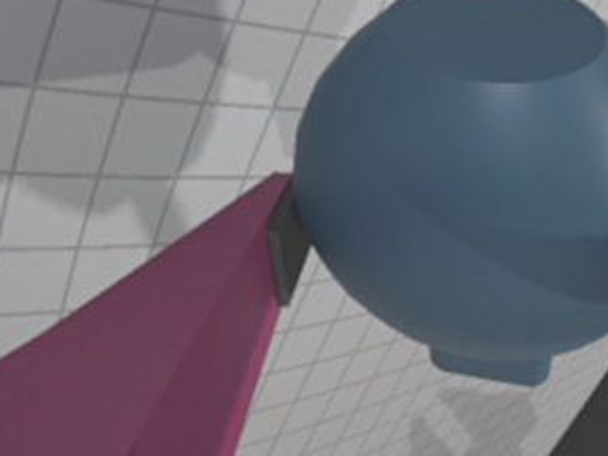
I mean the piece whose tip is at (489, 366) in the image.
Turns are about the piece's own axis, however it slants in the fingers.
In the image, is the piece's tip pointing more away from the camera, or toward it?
Away
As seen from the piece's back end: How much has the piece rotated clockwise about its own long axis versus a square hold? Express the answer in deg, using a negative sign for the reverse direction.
11
